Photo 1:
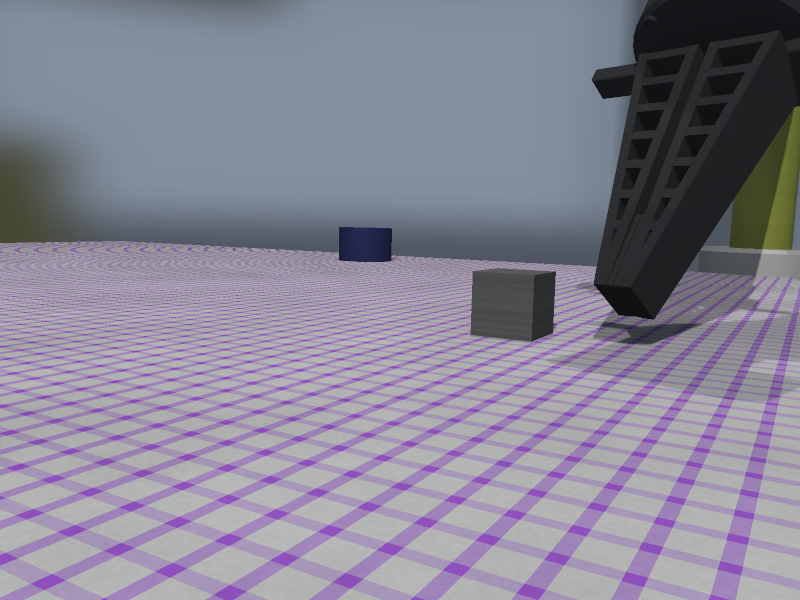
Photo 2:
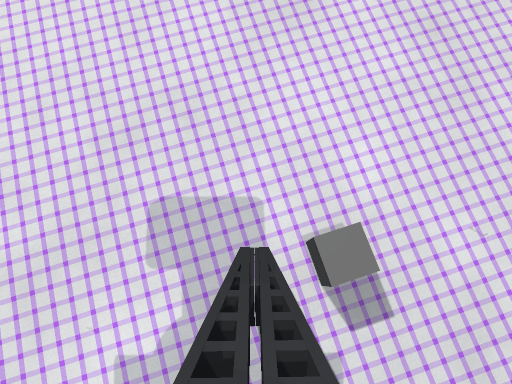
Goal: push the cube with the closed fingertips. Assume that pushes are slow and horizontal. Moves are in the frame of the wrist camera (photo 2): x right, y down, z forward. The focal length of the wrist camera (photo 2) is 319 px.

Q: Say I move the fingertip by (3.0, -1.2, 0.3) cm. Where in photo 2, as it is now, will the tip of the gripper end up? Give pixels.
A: (323, 236)

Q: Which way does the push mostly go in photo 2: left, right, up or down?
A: right

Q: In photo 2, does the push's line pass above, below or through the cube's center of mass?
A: Above it

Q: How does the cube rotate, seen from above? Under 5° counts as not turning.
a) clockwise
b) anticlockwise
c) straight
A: a

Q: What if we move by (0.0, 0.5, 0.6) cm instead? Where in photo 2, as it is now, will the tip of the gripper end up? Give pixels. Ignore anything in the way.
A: (254, 274)

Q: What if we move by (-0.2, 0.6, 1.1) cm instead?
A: (250, 273)
